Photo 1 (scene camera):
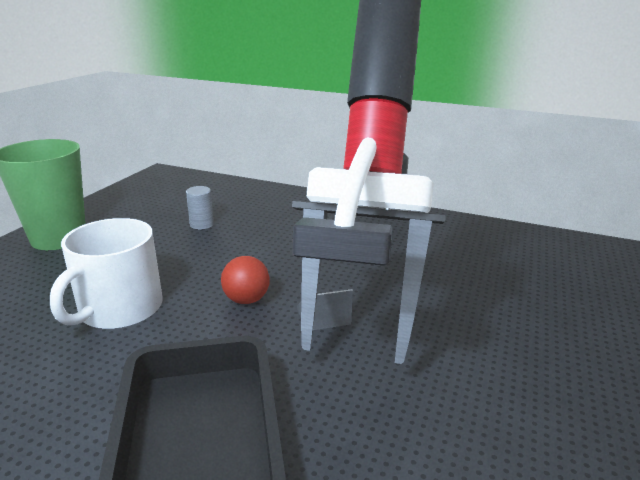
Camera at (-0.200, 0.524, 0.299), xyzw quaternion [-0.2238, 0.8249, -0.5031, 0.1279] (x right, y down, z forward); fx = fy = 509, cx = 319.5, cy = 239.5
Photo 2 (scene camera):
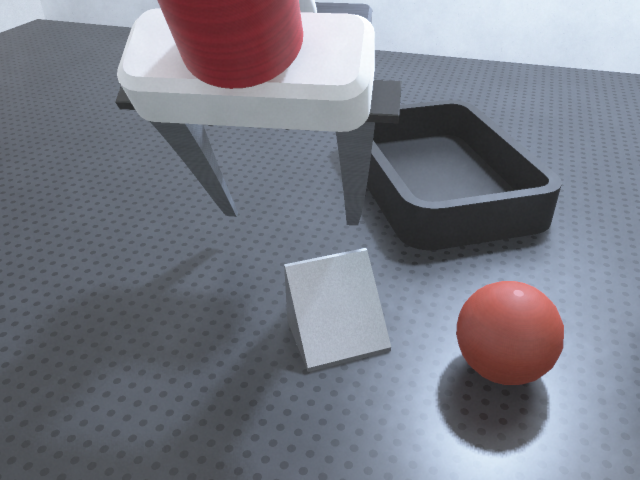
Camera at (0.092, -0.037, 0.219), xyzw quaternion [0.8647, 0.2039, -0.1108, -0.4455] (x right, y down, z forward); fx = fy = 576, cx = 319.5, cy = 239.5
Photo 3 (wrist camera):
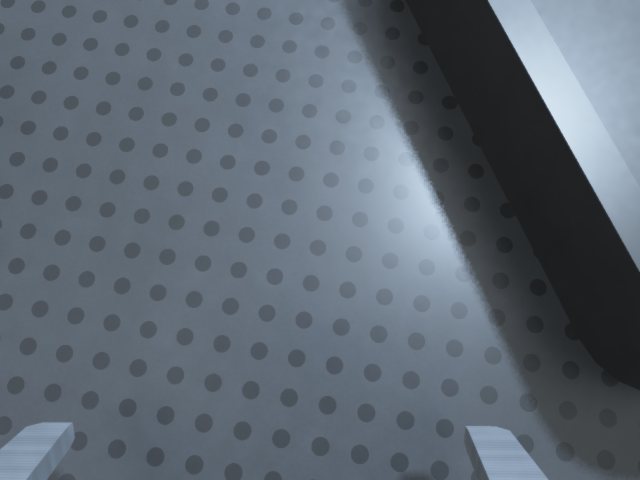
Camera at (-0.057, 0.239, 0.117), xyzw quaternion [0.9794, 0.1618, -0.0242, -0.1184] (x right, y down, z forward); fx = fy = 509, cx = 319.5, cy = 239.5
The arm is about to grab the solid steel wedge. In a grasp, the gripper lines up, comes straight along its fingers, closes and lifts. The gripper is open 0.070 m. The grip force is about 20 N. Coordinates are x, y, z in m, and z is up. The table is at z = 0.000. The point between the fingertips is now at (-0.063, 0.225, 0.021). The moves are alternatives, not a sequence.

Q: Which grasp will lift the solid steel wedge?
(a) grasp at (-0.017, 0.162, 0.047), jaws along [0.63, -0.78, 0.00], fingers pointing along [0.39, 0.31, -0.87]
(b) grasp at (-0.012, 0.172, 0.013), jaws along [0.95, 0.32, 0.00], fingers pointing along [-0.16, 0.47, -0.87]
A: (b)

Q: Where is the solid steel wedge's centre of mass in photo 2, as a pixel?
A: (334, 309)

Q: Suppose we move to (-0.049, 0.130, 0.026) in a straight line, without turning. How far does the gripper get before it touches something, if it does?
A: About 0.048 m

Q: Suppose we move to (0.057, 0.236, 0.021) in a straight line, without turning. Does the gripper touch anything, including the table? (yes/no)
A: no

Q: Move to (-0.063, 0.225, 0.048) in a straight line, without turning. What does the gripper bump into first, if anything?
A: Nothing
